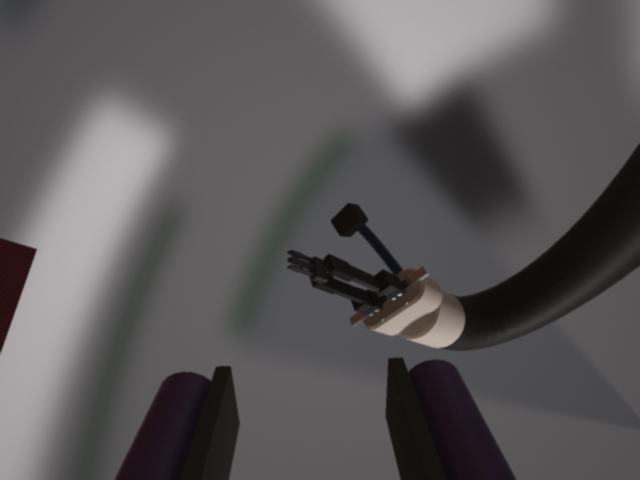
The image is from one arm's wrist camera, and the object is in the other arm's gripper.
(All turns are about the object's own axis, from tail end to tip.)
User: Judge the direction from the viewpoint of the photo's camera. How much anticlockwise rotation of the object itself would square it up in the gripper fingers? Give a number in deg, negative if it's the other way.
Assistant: 18
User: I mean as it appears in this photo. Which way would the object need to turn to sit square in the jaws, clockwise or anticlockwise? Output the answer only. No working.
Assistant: anticlockwise
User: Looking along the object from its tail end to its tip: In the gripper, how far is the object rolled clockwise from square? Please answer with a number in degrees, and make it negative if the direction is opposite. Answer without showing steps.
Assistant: -18
